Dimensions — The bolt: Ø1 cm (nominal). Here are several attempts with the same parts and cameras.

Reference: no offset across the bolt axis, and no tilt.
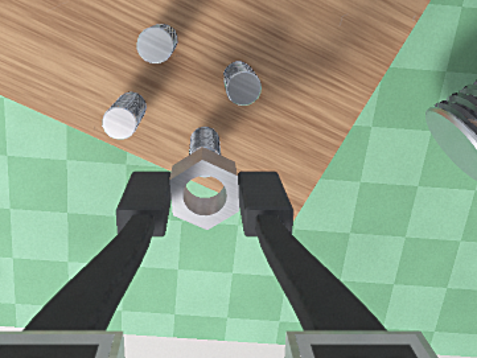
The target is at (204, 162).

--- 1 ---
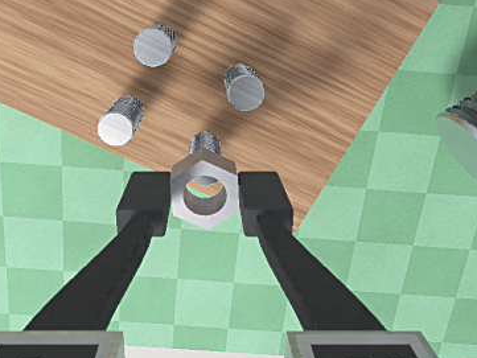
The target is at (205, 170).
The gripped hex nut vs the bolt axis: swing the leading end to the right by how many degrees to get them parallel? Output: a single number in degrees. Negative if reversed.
0
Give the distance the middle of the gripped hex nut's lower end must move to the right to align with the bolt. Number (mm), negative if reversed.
0.1
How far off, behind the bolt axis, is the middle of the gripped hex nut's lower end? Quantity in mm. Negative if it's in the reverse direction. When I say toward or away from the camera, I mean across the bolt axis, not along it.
0.0
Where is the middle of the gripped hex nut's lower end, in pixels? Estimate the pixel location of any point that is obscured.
(204, 179)
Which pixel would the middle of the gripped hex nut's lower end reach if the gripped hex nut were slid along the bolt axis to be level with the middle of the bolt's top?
(204, 170)

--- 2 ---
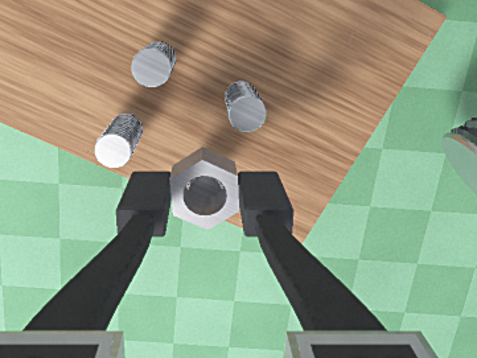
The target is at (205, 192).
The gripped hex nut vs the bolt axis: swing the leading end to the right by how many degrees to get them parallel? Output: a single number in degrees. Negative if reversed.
0
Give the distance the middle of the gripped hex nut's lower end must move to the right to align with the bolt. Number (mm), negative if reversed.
0.1
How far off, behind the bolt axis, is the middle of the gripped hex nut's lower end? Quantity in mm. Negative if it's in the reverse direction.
-4.6
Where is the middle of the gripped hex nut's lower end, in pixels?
(204, 179)
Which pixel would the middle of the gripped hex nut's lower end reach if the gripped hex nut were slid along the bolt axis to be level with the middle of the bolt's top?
(204, 176)

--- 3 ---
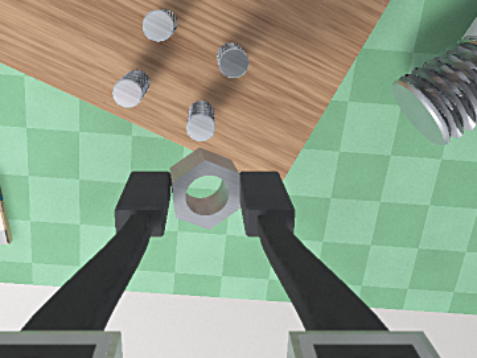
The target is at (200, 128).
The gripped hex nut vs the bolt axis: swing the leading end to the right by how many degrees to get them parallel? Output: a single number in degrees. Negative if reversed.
9
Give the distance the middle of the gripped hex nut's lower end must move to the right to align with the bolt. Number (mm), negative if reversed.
-0.7
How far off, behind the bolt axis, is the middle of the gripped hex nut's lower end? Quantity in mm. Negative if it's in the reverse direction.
4.0
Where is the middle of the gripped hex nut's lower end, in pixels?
(201, 179)
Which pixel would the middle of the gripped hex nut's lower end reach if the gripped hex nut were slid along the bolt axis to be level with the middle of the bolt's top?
(202, 139)

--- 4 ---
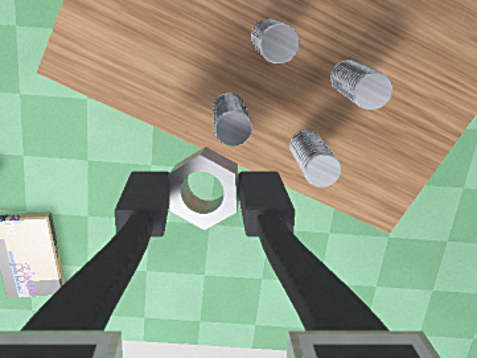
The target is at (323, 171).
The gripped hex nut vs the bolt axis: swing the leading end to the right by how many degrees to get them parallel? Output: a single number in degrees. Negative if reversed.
-6
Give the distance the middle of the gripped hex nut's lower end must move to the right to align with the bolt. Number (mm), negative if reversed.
29.4
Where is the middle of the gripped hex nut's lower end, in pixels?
(207, 180)
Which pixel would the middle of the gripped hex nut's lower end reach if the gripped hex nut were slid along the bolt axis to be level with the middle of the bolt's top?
(207, 177)
